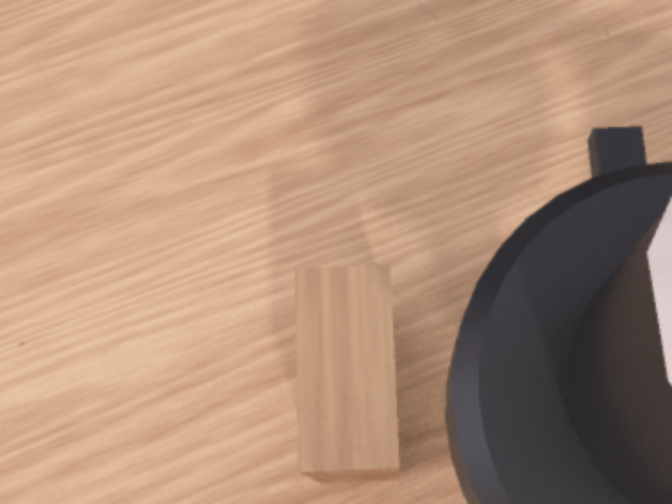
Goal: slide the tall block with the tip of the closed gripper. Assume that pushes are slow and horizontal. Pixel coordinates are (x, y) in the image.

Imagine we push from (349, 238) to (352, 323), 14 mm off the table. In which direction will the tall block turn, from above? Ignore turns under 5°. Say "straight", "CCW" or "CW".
straight
